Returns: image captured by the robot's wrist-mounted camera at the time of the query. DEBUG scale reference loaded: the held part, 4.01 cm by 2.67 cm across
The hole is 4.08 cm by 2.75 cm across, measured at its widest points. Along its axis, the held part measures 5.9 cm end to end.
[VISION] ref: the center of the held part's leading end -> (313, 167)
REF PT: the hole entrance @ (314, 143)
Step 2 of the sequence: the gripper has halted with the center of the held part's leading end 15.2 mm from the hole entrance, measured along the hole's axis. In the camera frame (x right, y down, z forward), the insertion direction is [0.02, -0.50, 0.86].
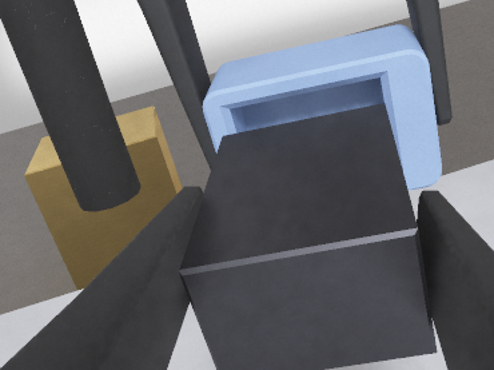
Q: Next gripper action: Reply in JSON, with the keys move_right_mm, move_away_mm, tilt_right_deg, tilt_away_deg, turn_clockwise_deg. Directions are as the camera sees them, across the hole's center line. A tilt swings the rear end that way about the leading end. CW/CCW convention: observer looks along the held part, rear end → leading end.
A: {"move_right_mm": 0.1, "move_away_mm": 0.0, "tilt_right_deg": 0, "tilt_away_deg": 0, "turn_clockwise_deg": 0}

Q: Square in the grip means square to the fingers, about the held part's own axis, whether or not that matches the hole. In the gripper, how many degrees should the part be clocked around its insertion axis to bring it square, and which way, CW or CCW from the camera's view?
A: 13.1° CW

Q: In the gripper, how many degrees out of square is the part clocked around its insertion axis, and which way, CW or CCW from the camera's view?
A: 13.1° CCW

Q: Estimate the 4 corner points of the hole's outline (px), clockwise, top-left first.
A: (228, 111), (380, 79), (396, 173), (255, 200)

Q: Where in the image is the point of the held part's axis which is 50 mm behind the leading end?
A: (312, 285)

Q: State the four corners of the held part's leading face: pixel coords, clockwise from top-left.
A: (226, 136), (382, 105), (397, 196), (252, 223)

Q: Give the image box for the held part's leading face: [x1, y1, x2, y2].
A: [226, 105, 397, 223]

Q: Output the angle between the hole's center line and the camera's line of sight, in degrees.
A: 23.4°

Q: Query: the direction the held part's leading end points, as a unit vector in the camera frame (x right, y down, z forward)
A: [0.03, -0.50, 0.86]

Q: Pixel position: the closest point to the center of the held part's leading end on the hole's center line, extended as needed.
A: (314, 167)

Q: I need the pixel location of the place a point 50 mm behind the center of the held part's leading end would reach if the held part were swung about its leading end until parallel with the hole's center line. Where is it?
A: (312, 285)

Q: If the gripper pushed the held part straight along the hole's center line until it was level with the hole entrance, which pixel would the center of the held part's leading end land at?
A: (314, 143)
